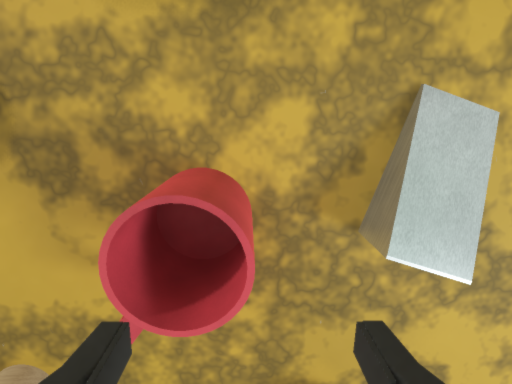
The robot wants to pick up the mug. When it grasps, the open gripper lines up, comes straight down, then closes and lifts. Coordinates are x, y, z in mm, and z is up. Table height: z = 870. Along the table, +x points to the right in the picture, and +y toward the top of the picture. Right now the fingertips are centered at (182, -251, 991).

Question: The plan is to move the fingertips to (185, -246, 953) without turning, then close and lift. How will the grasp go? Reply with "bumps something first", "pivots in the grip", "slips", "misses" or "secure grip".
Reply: misses
